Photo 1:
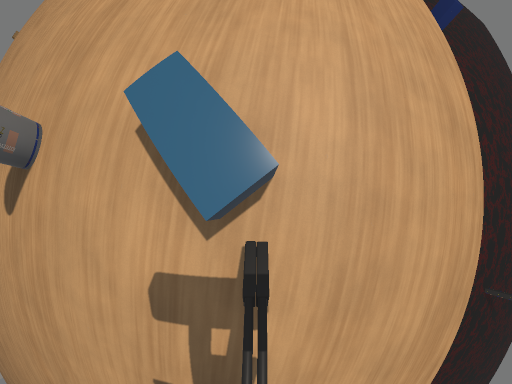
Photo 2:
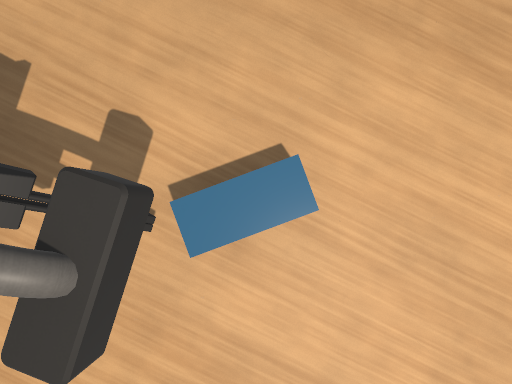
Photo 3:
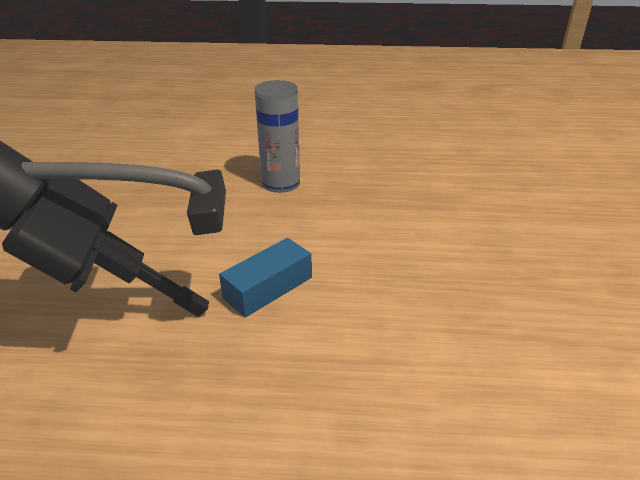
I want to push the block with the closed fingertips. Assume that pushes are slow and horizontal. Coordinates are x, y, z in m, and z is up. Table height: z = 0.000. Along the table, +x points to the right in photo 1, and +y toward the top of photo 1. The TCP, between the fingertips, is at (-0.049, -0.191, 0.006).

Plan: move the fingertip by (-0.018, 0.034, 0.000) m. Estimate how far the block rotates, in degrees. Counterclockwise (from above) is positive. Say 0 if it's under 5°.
0

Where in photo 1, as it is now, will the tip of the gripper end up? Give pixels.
(222, 186)

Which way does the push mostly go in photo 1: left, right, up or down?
up
